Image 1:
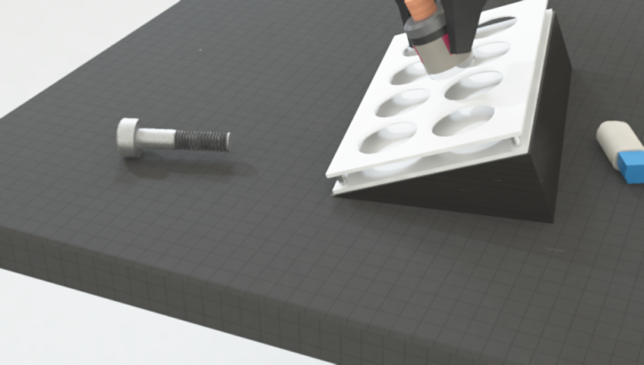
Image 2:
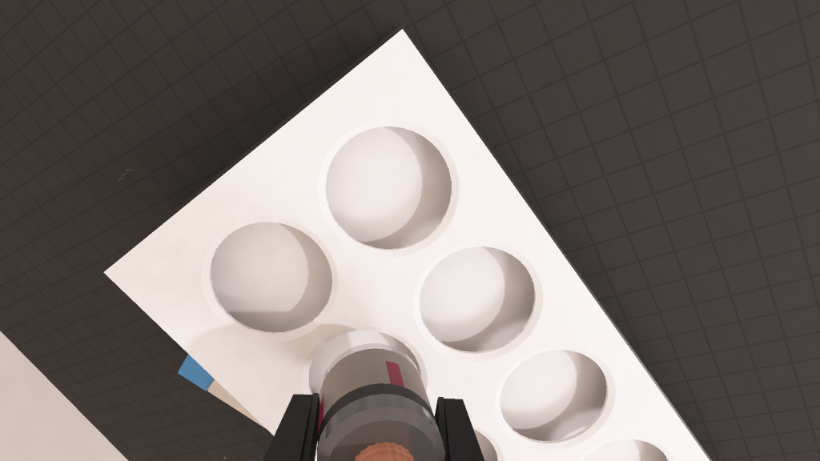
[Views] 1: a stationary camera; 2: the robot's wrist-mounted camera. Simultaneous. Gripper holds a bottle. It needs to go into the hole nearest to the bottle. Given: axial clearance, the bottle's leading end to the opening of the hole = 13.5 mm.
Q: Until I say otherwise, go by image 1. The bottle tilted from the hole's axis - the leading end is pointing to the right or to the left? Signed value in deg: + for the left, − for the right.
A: -7.2
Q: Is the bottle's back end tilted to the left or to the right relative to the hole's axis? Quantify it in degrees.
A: left, 7.2°
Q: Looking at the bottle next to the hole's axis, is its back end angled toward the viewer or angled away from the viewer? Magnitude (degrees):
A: away, 1.8°
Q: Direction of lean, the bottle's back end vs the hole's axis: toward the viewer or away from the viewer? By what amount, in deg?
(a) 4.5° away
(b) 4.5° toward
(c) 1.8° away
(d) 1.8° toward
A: c
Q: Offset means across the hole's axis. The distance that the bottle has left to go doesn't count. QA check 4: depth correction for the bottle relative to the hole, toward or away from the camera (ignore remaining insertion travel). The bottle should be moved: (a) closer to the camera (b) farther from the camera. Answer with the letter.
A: b
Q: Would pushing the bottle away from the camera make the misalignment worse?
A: No
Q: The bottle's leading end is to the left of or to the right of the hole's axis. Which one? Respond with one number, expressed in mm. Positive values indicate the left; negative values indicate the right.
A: +7.6
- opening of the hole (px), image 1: (472, 83)
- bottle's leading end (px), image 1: (453, 68)
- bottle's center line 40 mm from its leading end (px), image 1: (423, 8)
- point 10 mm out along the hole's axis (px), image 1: (467, 68)
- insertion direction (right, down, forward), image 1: [0.36, 0.84, 0.40]
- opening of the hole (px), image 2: (364, 382)
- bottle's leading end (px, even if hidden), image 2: (371, 386)
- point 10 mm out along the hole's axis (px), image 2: (363, 402)
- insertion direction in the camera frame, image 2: [-0.05, -0.29, 0.95]
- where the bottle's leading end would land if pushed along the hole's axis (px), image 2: (372, 361)
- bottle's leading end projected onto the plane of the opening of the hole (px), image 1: (460, 89)
